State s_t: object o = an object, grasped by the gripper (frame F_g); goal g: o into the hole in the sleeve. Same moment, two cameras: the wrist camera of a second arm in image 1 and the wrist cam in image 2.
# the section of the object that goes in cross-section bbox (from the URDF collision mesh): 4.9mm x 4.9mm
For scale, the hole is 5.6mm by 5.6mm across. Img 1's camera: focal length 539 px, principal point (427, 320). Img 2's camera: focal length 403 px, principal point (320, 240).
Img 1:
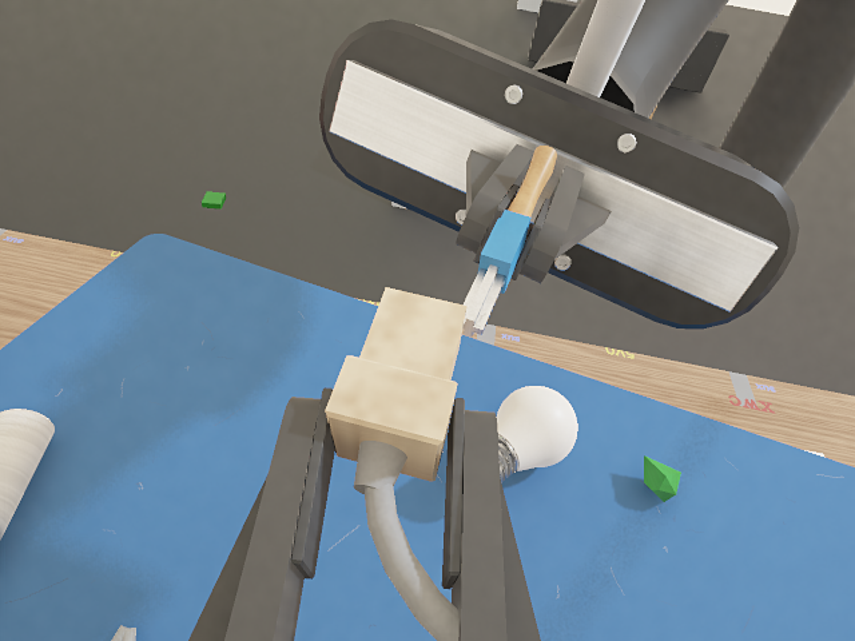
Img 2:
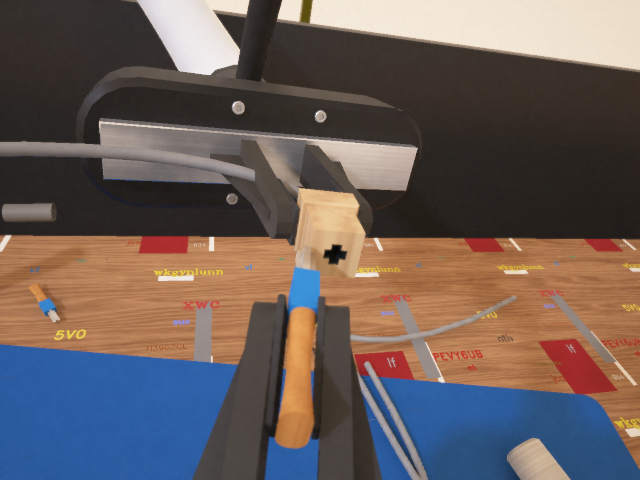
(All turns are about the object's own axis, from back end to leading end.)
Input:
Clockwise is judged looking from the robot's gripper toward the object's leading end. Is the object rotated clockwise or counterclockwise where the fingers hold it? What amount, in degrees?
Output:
8.8° clockwise
